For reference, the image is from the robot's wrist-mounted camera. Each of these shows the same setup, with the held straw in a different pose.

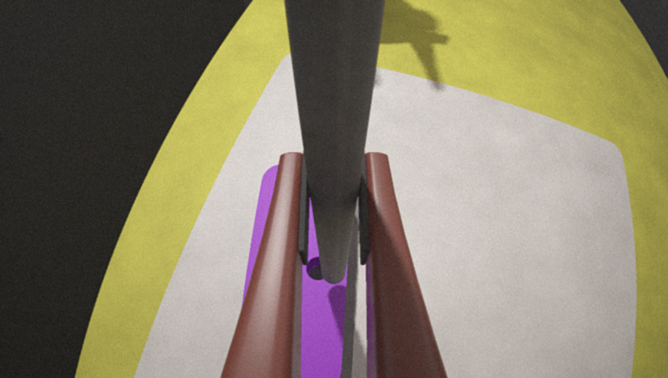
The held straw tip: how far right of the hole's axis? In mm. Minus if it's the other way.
8
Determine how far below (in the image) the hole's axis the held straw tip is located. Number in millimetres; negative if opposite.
6
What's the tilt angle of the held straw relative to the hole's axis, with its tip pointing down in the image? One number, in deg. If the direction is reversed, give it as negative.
-2
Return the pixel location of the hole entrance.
(318, 268)

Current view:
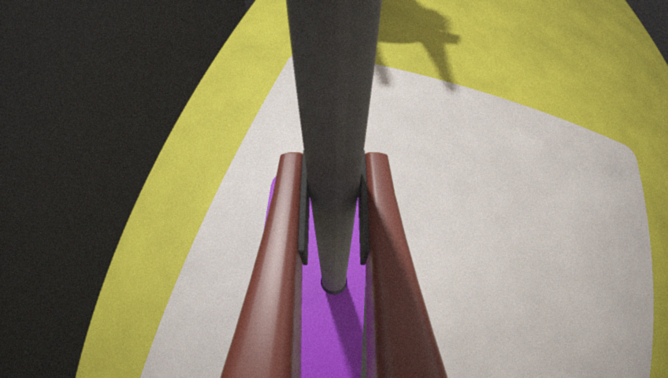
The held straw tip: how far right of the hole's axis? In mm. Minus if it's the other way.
0
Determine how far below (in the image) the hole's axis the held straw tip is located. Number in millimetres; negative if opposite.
0
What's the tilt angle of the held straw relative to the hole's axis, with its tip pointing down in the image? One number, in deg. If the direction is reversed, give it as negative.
0
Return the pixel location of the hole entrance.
(333, 281)

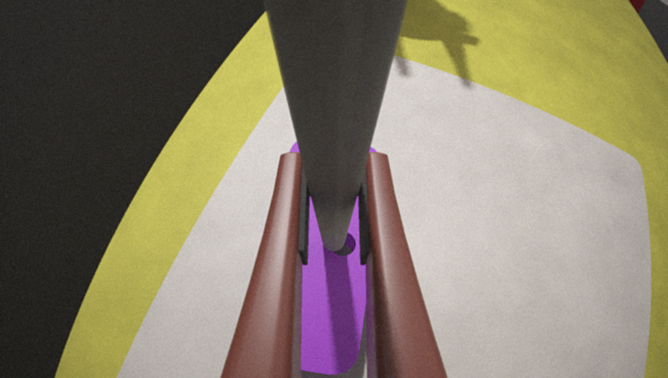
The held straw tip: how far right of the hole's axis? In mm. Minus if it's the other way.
-5
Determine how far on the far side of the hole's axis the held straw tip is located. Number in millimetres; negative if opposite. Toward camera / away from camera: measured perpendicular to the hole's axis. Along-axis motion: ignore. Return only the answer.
0
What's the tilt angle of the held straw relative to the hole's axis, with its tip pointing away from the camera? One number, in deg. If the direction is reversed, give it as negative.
13
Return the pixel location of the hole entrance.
(342, 243)

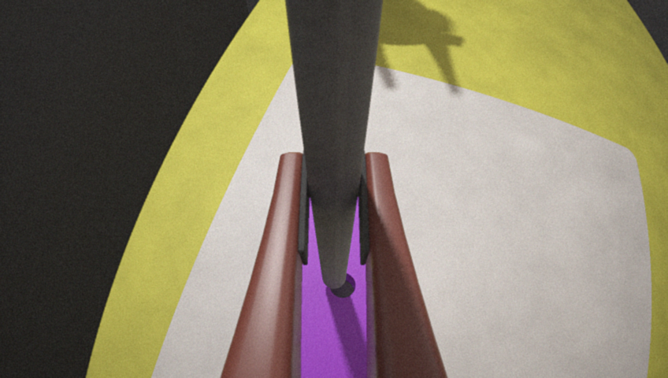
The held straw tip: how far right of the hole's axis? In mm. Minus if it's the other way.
-4
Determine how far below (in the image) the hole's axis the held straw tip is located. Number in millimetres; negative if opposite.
-2
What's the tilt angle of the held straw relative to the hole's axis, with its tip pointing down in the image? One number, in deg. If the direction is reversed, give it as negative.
0
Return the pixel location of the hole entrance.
(342, 285)

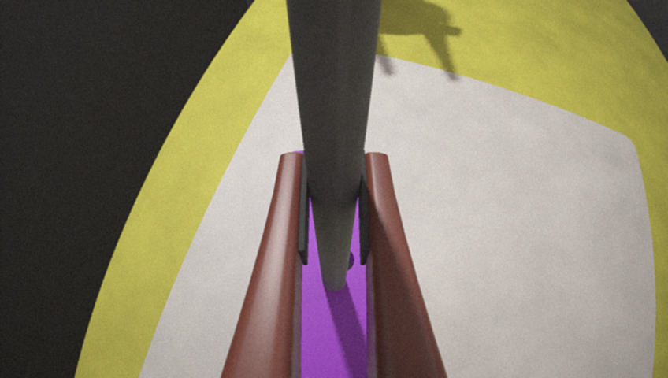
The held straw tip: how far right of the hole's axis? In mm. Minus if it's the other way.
-3
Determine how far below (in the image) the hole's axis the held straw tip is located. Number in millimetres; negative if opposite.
10
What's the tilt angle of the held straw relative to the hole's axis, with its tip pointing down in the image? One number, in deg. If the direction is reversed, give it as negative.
0
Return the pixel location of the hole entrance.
(340, 259)

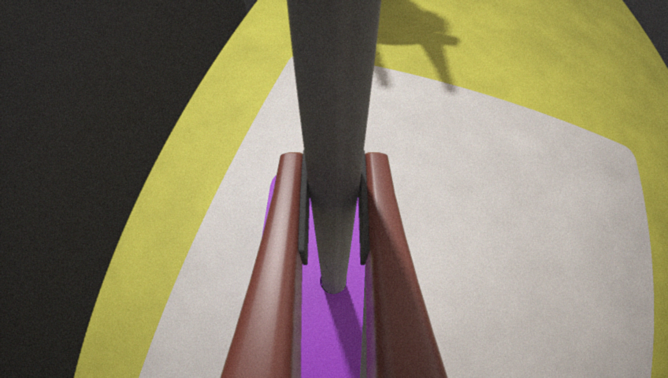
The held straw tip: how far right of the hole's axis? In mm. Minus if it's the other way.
0
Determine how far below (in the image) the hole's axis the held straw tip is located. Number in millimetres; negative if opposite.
2
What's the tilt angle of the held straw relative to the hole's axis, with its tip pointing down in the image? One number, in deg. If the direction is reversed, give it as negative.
0
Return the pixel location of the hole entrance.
(333, 280)

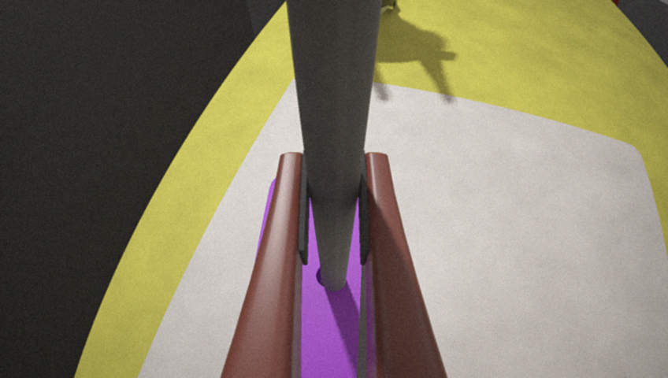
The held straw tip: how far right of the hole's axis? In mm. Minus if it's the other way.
2
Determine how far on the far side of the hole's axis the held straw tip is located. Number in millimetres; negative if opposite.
-3
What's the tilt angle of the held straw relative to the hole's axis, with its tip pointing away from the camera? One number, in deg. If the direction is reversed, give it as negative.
8
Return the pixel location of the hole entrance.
(329, 275)

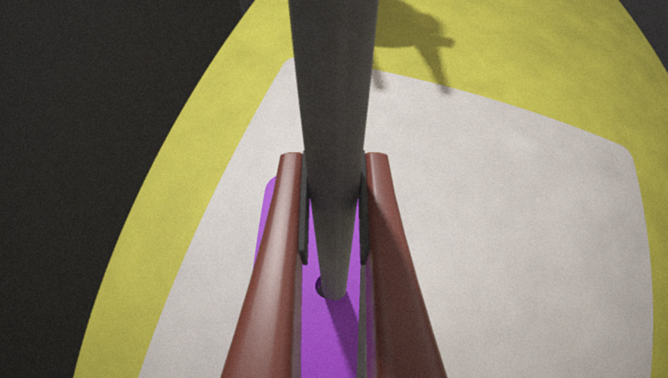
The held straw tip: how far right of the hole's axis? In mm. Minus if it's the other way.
3
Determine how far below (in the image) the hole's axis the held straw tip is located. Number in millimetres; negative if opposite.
2
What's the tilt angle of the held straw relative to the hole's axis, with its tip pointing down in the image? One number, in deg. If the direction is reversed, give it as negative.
2
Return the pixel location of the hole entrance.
(328, 285)
